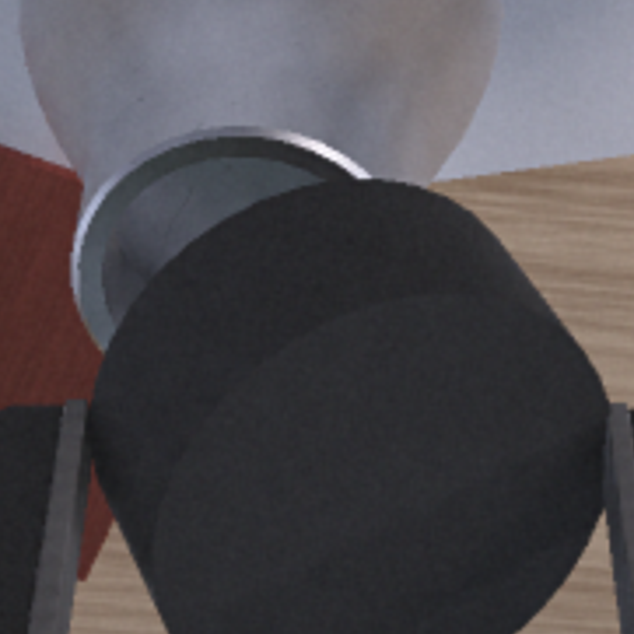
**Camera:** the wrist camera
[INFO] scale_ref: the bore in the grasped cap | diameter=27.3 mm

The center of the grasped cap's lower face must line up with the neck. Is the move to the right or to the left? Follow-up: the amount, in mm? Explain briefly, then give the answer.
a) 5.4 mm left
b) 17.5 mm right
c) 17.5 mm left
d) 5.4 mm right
Leading end at (312, 380), neck at (242, 278)
Gap along the axis ≈ 16.1 mm
Pushed straight on, it lands at (315, 249)
Its miss has a component of 72.3 px to the right
Scale that way ≈ 13.49 px/mm
Offset = 72.3 / 13.49 = 5.4 mm
Answer: a
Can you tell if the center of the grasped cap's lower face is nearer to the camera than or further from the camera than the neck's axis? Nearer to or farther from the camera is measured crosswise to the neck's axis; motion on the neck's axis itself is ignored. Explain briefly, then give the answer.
Leading end at (312, 380), neck at (242, 278)
Gap along the axis ≈ 16.1 mm
Pushed straight on, it lands at (315, 249)
Its miss has a component of 32.6 px nearer to the camera
Scale that way ≈ 11.48 px/mm
Offset = 32.6 / 11.48 = 2.8 mm
Answer: nearer
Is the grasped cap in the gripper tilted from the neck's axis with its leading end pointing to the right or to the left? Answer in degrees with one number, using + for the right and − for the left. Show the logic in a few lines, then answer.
Leading end at (312, 380)
10 mm back along its center line: (365, 468)
If it were straight, that would be at (310, 473)
The difference has a component of 55.3 px to the right
At about 15.3 px/mm, that's 55.3 / 15.3 = 3.6 mm
Its tail end leans asin(3.6 / 10) = 21° that way, so its leading end points to the left
Answer: -21
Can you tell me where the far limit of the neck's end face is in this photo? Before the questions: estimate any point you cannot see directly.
(236, 415)
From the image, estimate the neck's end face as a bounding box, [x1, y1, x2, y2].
[78, 136, 406, 415]
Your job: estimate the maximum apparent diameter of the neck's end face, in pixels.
328 px
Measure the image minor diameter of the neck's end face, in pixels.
277 px
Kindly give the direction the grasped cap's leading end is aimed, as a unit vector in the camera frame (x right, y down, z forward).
[-0.36, -0.36, 0.86]
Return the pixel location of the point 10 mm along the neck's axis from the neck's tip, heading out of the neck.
(236, 359)
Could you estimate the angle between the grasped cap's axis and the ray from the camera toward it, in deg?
41°
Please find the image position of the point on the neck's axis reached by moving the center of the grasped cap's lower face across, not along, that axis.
(233, 411)
